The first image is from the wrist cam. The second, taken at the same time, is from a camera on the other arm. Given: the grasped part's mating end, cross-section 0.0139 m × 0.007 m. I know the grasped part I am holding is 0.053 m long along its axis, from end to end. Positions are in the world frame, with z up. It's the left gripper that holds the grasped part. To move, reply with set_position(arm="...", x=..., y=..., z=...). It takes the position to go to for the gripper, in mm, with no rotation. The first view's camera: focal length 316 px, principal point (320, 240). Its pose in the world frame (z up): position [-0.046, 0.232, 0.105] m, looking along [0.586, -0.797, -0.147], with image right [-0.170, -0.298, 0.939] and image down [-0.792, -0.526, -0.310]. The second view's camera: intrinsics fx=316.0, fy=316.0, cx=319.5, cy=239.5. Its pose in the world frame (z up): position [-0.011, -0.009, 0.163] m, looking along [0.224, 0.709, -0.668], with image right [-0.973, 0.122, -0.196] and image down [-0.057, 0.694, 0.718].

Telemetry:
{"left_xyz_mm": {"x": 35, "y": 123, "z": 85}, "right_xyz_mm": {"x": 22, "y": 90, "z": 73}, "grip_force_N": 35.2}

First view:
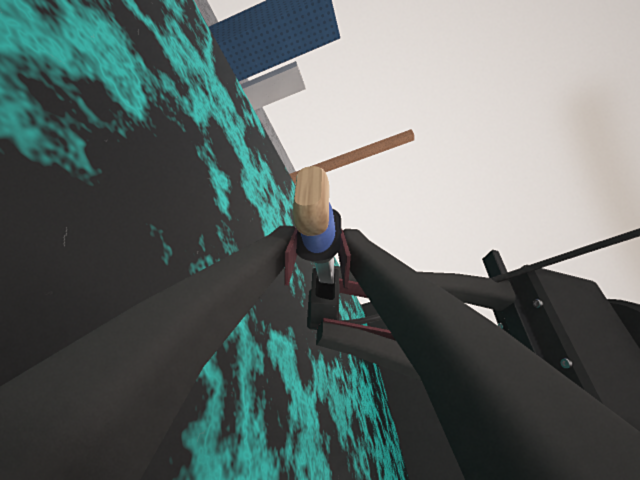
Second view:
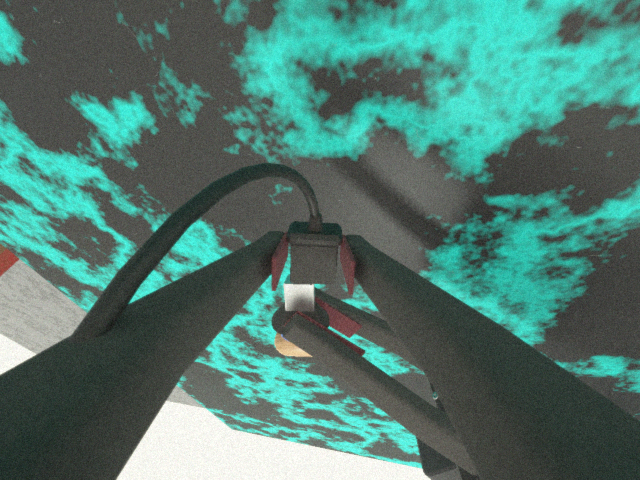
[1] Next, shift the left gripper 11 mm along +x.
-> set_position(arm="left", x=46, y=123, z=85)
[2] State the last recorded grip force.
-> 35.2 N
